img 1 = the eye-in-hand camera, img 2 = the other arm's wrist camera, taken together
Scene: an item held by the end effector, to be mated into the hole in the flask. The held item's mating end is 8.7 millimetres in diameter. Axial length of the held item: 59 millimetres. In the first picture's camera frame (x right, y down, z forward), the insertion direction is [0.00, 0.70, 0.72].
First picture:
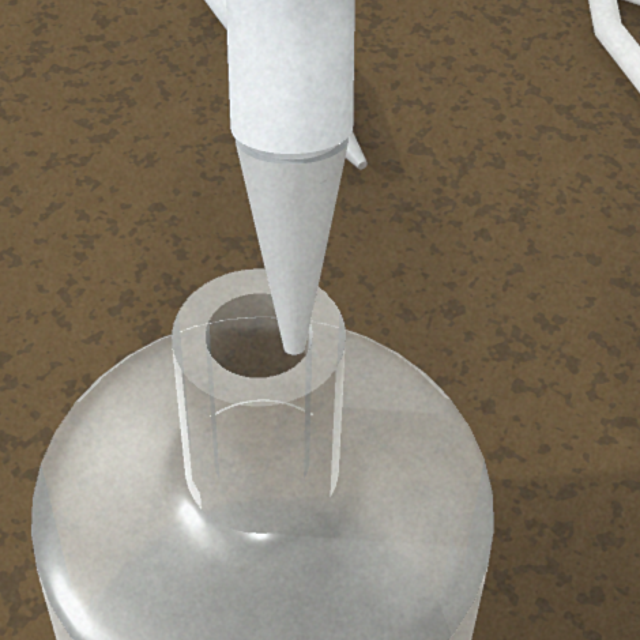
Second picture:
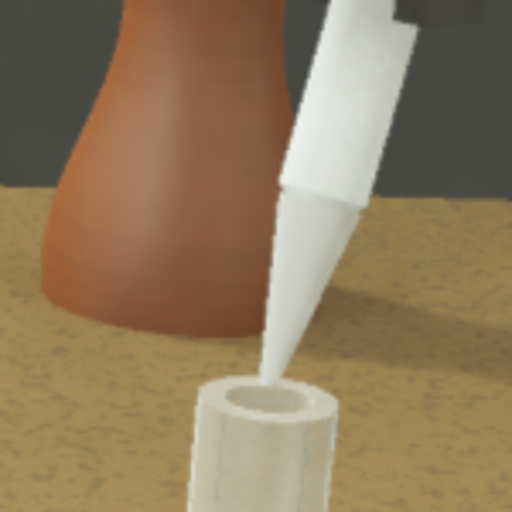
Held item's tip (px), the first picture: [294, 348]
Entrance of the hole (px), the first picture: [258, 334]
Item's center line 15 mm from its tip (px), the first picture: [292, 191]
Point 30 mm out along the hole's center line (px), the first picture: [252, 70]
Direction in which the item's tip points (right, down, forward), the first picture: [0.01, 0.87, 0.49]
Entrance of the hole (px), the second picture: [268, 398]
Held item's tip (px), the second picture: [267, 386]
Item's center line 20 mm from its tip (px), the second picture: [321, 200]
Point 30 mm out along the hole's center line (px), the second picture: [296, 122]
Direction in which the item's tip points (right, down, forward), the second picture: [-0.27, 0.95, 0.17]
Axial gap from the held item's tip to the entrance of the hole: 3 mm
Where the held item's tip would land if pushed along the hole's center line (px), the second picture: [265, 413]
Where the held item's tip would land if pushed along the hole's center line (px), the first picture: [294, 370]

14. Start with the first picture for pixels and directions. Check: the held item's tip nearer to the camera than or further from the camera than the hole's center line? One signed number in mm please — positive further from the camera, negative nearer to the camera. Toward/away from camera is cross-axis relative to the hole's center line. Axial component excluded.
-4

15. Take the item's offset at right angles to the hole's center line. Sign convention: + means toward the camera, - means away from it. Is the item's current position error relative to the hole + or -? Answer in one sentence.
The error is +.

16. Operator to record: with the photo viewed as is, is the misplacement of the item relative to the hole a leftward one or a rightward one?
Rightward

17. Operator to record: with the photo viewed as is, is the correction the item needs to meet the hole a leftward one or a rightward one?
Leftward

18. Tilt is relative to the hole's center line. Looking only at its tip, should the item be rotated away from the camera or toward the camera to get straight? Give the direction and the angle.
Away from the camera, 17°

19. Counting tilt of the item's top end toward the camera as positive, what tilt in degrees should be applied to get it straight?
17°
